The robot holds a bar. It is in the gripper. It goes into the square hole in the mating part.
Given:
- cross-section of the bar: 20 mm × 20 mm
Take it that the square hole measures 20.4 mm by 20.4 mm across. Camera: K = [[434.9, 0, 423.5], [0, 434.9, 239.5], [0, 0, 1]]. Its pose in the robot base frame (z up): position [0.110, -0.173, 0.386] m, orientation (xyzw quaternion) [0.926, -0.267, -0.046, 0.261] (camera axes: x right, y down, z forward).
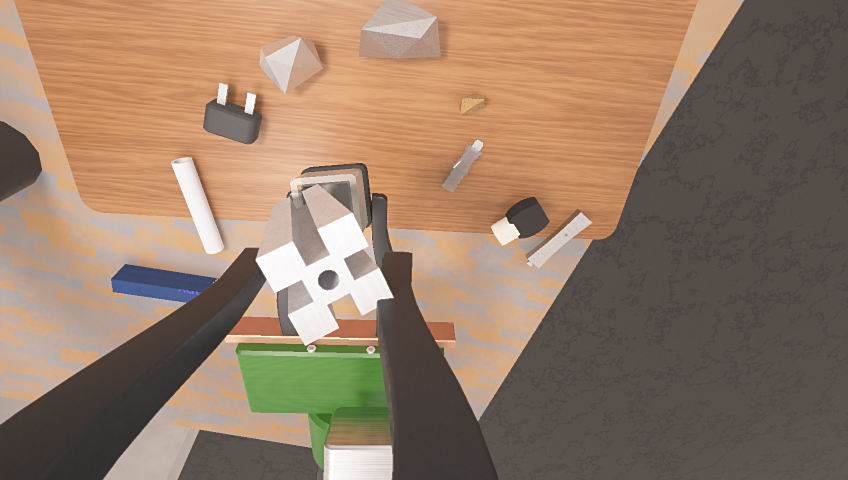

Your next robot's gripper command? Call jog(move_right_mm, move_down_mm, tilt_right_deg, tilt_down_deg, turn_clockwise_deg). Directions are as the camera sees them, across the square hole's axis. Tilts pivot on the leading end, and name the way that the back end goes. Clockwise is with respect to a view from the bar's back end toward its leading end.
jog(7.9, -2.1, -17, 5, 18)
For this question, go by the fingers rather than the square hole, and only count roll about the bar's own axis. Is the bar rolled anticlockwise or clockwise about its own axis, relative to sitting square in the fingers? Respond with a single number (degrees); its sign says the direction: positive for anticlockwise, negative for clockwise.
26
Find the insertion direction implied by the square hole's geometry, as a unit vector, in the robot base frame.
[-0.10, -0.24, -0.97]
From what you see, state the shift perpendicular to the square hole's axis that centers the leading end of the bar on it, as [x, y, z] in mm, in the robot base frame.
[7.9, -2.4, -0.2]
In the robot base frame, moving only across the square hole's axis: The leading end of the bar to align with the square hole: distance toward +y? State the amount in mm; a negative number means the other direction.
-2
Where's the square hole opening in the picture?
(326, 208)
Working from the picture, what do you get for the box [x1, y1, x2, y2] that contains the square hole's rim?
[299, 183, 353, 233]
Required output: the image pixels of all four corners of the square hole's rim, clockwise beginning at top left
(299, 187), (347, 183), (353, 229), (307, 233)
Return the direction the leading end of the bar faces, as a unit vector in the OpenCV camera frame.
[-0.29, -0.17, 0.94]
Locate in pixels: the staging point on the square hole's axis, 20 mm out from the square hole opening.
(316, 219)
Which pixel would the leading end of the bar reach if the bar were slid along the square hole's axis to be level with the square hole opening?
(308, 213)
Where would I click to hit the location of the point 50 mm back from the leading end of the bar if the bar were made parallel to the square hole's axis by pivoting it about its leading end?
(267, 249)
